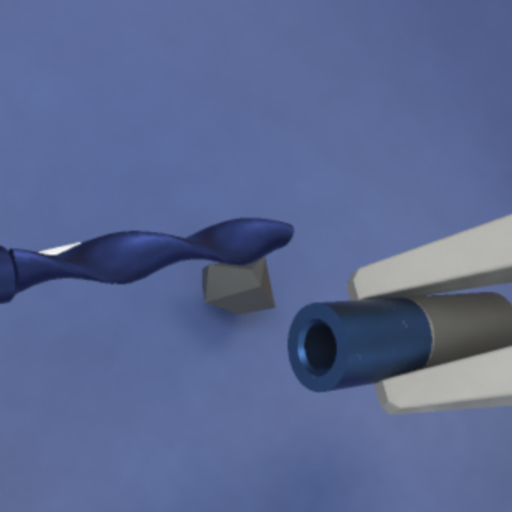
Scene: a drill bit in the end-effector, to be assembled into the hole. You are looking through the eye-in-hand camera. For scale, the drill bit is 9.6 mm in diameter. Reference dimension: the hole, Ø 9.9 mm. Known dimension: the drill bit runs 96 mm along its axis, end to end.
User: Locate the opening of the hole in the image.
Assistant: (317, 347)
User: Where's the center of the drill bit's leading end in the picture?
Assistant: (282, 236)
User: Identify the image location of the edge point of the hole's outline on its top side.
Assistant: (316, 323)
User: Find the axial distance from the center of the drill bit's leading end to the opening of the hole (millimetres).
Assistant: 0.8 mm
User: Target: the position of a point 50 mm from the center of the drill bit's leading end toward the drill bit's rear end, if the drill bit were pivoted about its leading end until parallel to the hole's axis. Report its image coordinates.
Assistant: (39, 232)
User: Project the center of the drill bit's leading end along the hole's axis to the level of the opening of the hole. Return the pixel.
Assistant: (285, 236)
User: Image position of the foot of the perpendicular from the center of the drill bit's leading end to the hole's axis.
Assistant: (313, 347)
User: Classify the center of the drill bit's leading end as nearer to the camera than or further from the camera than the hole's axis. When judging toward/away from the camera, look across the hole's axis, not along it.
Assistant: further
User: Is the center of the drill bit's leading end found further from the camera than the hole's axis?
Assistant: yes
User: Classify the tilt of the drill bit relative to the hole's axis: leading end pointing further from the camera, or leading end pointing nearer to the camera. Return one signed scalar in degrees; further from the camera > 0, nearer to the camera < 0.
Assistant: -6.0
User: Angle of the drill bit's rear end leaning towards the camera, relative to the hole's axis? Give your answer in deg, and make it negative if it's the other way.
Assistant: -6.0
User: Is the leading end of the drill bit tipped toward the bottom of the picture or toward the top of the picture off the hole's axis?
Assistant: up
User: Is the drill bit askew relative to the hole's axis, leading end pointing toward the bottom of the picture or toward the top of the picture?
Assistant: up
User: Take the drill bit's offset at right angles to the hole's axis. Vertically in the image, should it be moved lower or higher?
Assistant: Lower
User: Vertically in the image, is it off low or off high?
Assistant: High
